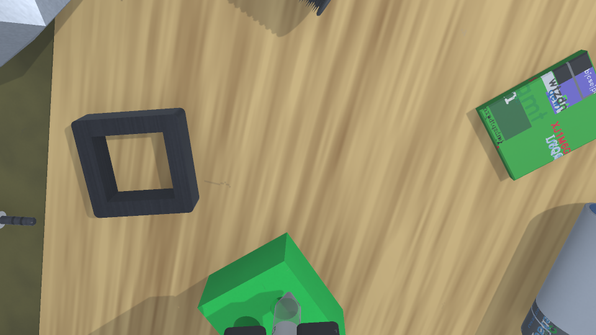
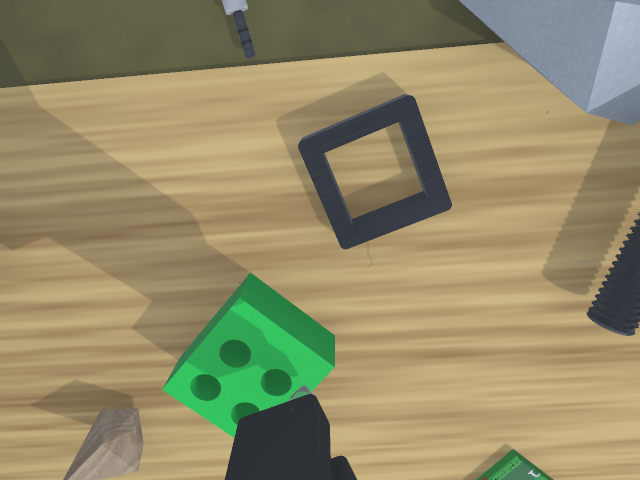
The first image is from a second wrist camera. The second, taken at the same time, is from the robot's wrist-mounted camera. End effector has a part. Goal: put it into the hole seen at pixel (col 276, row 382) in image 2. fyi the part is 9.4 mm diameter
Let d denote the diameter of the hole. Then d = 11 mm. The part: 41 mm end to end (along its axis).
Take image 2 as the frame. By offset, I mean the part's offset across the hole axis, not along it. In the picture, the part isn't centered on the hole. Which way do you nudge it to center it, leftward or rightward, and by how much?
Leftward, 10 mm
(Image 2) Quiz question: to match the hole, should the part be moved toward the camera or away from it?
Away from it
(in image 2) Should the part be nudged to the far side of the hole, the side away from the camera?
Yes
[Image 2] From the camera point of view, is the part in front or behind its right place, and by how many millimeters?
In front, 3 mm
